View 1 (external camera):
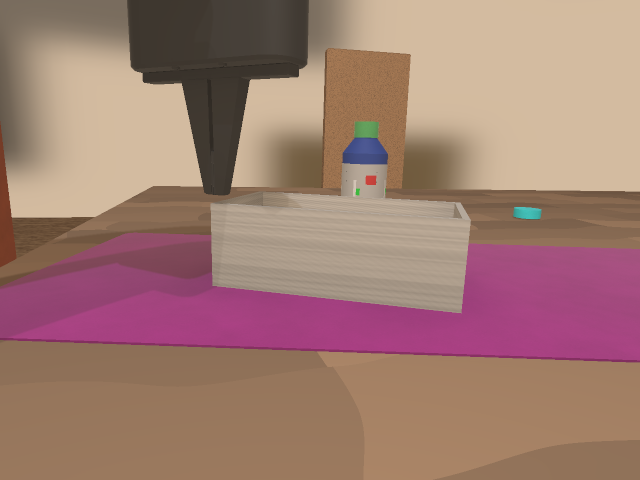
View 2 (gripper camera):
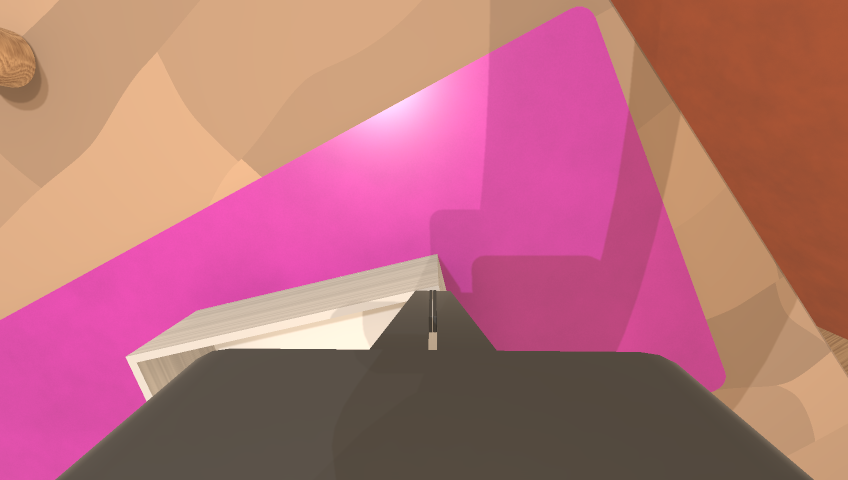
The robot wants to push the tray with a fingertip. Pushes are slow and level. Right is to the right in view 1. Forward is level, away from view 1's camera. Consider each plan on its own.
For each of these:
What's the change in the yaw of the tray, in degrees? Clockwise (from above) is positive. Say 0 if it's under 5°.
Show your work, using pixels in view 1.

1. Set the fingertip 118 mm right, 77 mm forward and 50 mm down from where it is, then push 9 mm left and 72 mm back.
Center of mass: (342, 250)
Path: (385, 250) to (387, 275)
Looking along the push, its line passes 30 mm left of the center of mass.
Pushing on the left turns it clockwise.
Answer: 32

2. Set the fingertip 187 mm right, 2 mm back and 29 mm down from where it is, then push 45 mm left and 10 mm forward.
Center of mass: (342, 250)
Path: (515, 249) to (439, 243)
Looking along the push, its line passes 2 mm right of the center of mass.
That leaves almost no lever to turn it.
Answer: 0

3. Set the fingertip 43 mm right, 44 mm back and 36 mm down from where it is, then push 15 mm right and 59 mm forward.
Center of mass: (342, 250)
Path: (280, 273) to (309, 248)
Looking along the push, its line passes 20 mm left of the center of mass.
Pushing on the left turns it clockwise.
Answer: 19
